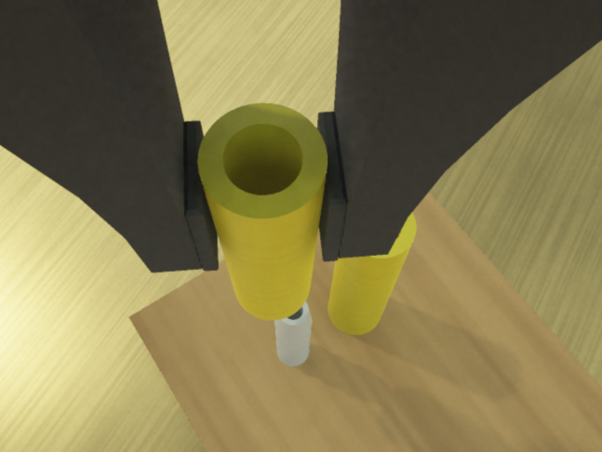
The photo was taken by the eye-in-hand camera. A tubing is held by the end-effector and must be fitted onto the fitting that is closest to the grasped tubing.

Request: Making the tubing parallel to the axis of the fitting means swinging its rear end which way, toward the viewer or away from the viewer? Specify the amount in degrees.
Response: 5.5° away
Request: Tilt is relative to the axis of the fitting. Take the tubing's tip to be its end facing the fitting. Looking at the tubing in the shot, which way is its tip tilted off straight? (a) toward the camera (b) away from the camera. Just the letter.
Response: b
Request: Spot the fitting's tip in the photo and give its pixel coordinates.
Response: (293, 310)
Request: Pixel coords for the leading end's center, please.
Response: (272, 283)
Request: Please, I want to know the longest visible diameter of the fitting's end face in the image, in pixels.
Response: 31
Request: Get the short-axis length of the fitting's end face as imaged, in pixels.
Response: 29
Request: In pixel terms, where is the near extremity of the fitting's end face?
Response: (293, 325)
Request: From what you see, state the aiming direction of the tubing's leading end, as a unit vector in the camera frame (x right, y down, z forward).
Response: [-0.02, 0.34, 0.94]
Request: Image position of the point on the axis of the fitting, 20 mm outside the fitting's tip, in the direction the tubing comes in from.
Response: (293, 268)
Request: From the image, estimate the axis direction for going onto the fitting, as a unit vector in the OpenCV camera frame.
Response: [-0.01, 0.43, 0.91]
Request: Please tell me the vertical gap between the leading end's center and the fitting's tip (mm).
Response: 14
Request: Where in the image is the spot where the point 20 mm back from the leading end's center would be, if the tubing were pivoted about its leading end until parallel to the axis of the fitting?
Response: (268, 229)
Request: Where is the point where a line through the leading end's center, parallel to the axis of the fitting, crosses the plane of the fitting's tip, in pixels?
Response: (274, 311)
